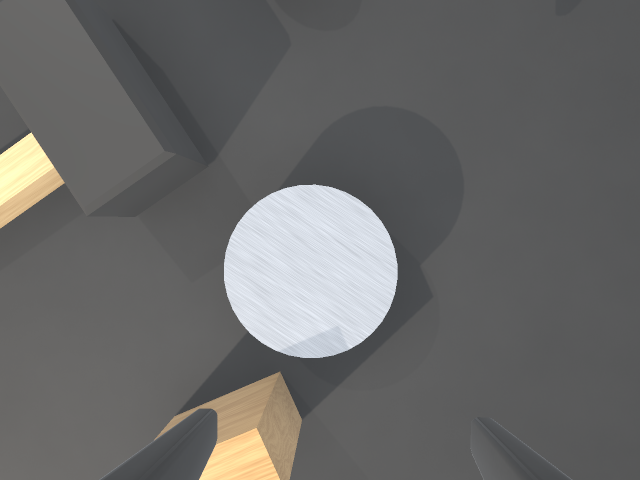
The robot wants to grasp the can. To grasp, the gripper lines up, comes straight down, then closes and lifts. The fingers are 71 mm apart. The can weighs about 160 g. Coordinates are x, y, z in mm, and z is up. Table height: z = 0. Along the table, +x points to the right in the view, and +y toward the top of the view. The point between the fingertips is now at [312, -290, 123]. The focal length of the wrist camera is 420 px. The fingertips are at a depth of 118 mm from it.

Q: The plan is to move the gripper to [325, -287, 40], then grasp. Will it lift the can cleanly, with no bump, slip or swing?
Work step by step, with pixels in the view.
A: Open fingertips: [294, 336] and [444, 339]
Their height above the table: 40 mm
Way in: clear.
Between the pads: nothing. They close 5 mm short of it.
Answer: No
